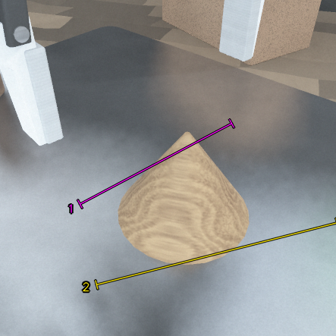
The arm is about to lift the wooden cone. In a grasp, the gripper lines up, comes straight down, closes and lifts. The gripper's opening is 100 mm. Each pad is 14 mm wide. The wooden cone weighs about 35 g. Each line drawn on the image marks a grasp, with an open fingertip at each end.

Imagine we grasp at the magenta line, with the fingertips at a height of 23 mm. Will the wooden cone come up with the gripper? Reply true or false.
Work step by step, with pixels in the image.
Open fingertips: (80, 204) and (231, 123)
Way in: clear.
The fingers overlap it by 12 mm from their tips.
They meet a corner or a slope.
That's too steep for friction to hold.
Answer: false
